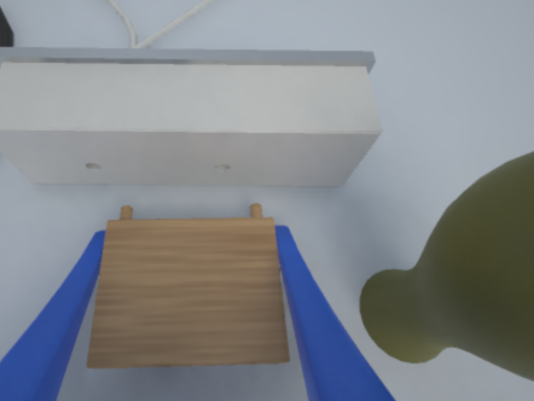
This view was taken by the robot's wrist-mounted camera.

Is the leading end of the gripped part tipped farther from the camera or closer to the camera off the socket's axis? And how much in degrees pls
2° farther
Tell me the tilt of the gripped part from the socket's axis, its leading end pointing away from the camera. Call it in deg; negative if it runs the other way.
+2
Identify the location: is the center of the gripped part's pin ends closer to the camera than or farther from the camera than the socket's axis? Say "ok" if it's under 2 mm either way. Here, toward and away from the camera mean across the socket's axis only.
Farther
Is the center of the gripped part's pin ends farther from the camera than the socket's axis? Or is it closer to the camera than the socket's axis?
Farther
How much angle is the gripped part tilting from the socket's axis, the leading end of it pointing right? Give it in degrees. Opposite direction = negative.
-2
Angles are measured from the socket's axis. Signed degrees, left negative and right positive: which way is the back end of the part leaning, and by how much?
+2°
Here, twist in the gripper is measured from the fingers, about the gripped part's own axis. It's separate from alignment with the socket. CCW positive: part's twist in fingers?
-2°
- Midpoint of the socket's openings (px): [158, 167]
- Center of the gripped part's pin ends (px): [191, 205]
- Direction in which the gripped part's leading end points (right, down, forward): [-0.02, -0.84, 0.54]
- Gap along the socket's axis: 11.4 mm
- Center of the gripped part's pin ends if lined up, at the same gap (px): [155, 196]
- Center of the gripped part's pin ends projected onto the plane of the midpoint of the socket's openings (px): [193, 177]
